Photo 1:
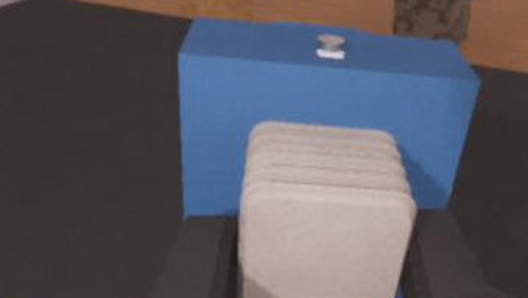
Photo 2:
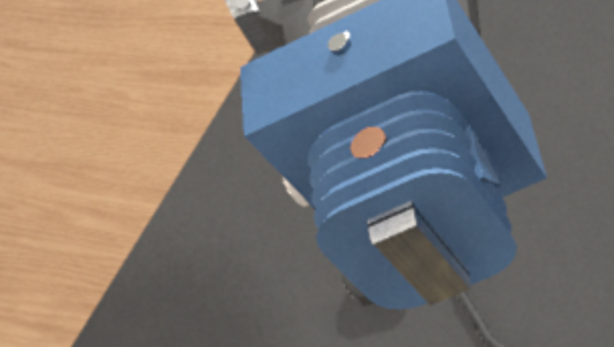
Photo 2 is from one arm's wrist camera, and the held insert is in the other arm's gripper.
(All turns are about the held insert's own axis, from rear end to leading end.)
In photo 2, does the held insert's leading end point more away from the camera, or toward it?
toward

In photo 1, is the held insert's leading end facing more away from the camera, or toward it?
away

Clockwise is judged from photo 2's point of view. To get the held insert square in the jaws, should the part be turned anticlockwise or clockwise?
clockwise
